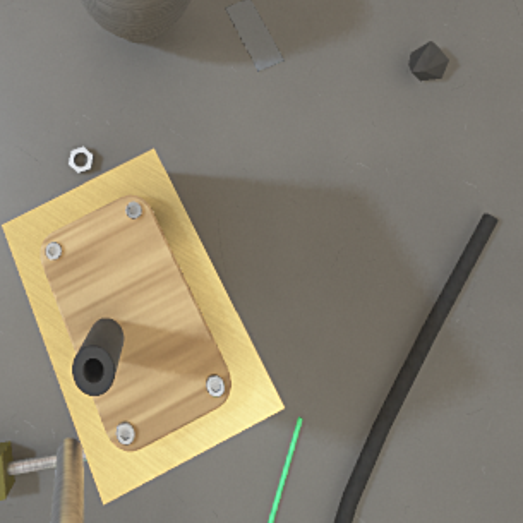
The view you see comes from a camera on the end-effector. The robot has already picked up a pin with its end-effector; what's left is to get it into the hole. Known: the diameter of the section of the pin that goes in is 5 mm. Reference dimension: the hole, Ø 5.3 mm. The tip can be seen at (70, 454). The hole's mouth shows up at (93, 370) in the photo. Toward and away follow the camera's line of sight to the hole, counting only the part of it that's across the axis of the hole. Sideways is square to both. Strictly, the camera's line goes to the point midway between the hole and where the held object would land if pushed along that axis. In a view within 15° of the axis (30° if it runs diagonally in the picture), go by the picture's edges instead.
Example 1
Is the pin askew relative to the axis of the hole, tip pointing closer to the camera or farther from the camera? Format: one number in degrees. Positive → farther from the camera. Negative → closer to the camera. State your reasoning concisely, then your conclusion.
Tip at (70, 454)
20 mm back along its center line: (68, 502)
If it were straight, that would be at (49, 510)
The difference has a component of 16.3 px closer to the camera
At about 7.81 px/mm, that's 16.3 / 7.81 = 2.1 mm
Its back end leans asin(2.1 / 20) = 6° that way, so its tip points farther from the camera
So: +6
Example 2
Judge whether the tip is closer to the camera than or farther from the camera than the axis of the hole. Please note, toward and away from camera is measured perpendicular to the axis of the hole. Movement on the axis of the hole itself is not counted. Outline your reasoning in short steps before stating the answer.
Tip at (70, 454), hole at (93, 370)
Gap along the axis ≈ 27.8 mm
Pushed straight in, it lands at (88, 403)
Its miss has a component of 31.6 px farther from the camera
Scale that way ≈ 4.74 px/mm
Offset = 31.6 / 4.74 = 6.7 mm
So: Farther
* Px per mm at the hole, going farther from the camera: 4.7
